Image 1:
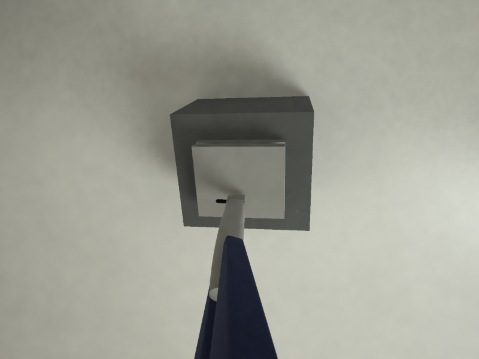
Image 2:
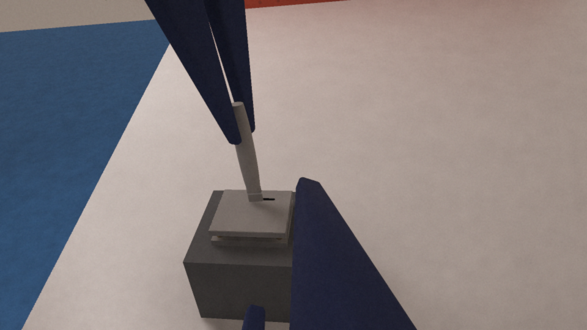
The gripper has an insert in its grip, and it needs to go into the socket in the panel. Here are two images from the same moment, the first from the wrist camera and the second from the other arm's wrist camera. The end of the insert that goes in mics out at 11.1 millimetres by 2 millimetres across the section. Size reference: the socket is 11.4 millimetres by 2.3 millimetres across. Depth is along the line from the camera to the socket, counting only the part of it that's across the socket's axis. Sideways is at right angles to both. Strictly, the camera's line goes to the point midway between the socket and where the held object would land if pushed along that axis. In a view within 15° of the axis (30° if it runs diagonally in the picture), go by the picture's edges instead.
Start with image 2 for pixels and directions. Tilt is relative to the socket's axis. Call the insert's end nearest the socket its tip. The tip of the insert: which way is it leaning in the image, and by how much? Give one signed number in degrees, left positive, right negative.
-3°
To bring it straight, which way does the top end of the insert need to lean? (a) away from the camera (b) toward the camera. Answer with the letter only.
b
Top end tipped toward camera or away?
away
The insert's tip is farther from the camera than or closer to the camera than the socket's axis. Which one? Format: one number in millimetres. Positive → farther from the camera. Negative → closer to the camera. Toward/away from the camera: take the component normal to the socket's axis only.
-2.5
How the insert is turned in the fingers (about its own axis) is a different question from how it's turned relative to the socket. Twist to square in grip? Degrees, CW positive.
+25°
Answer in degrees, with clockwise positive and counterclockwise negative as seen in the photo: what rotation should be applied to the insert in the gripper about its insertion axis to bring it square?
+25°
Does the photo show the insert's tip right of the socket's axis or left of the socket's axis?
Left
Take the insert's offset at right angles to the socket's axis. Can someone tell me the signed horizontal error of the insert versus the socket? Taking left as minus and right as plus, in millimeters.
-8.6 mm
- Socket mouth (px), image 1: (224, 201)
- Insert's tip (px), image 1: (236, 196)
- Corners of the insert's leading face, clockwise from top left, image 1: (227, 195), (244, 194), (245, 197), (228, 198)
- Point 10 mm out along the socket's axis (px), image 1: (221, 208)
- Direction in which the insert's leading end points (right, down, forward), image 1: [0.07, -0.45, 0.89]
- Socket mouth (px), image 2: (267, 199)
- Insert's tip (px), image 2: (256, 200)
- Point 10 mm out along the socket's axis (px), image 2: (266, 189)
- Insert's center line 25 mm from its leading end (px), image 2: (250, 172)
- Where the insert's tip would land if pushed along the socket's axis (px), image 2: (256, 202)
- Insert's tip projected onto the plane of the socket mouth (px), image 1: (237, 194)
